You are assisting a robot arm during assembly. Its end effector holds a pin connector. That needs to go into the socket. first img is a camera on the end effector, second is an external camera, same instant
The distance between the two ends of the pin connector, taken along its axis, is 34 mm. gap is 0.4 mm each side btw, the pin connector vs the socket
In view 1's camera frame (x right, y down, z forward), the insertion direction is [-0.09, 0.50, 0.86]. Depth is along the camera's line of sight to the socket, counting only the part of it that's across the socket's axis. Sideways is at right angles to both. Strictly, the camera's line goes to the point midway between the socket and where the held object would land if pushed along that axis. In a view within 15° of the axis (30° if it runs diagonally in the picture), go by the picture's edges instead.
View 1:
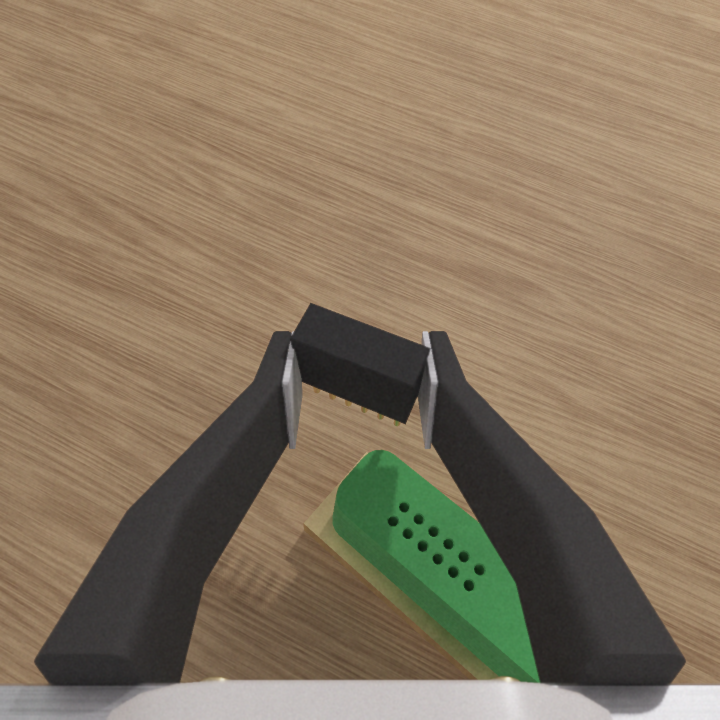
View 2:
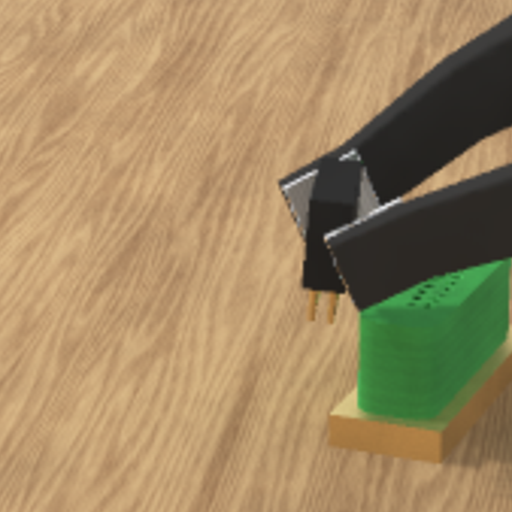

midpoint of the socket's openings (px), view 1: (435, 545)
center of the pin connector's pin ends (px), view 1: (359, 398)
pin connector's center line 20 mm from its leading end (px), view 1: (359, 368)
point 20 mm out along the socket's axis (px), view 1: (453, 528)
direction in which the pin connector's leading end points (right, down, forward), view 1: [0.00, 0.45, 0.89]
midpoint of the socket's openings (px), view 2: (434, 289)
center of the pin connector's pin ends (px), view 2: (324, 301)
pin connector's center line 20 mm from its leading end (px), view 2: (332, 230)
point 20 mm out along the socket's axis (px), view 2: (437, 220)
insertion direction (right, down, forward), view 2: [-0.04, 0.90, 0.43]
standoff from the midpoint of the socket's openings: 7.6 mm
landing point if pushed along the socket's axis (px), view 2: (324, 329)
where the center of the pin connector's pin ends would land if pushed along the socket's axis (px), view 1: (357, 409)
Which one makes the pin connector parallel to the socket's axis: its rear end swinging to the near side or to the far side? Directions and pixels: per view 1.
far side
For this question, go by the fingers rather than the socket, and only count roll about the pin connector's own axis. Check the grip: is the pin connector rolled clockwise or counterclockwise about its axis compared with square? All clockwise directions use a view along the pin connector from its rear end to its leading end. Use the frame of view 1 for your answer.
clockwise
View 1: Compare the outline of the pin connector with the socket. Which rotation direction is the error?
Counterclockwise
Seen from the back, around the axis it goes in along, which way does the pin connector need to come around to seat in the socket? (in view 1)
Clockwise
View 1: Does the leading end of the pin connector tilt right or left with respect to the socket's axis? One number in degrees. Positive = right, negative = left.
3
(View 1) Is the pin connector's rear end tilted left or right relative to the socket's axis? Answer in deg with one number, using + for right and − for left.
-3
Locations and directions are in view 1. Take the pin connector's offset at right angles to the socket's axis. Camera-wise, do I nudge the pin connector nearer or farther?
nearer
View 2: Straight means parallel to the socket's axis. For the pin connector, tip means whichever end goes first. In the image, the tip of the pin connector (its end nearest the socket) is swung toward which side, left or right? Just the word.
left
